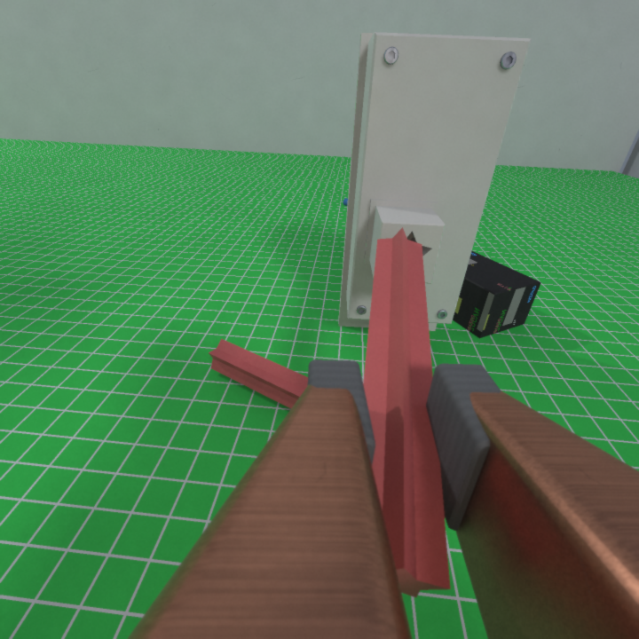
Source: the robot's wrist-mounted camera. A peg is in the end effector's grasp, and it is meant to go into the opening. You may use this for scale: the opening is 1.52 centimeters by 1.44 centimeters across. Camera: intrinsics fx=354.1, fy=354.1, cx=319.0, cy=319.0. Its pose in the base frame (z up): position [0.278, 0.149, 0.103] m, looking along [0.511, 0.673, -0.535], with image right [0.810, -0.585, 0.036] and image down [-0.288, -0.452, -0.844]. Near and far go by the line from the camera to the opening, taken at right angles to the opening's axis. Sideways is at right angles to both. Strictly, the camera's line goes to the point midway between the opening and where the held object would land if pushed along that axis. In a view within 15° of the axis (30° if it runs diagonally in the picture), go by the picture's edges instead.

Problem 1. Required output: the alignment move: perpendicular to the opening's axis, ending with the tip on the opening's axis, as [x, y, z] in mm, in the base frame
[3.8, -3.0, -4.4]
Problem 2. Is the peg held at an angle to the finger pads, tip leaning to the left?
no
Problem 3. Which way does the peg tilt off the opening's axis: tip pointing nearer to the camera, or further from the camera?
nearer
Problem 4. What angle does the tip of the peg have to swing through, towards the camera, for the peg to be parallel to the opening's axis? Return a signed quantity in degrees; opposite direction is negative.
-5
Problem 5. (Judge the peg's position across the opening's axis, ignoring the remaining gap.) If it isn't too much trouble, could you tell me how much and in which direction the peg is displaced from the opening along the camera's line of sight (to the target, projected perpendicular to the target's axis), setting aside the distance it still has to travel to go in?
6 mm toward the camera
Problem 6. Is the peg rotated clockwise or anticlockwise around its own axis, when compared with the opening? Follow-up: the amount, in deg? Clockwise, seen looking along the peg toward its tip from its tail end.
1° clockwise
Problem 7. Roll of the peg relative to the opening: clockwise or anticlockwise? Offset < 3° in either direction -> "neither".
neither
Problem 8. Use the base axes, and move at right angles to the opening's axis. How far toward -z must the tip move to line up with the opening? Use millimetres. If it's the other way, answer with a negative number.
4
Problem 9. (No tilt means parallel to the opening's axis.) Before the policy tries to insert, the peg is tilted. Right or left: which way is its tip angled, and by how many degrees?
Right, 11 degrees
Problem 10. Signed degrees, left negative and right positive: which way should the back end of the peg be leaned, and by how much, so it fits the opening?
+11°
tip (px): (398,247)
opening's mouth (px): (408,254)
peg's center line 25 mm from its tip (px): (397,297)
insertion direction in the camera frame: [0.04, -0.53, 0.84]
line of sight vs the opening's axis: 24°
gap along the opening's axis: 6 mm
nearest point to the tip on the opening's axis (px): (411,262)
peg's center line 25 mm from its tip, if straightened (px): (413,284)
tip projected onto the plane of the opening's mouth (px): (395,240)
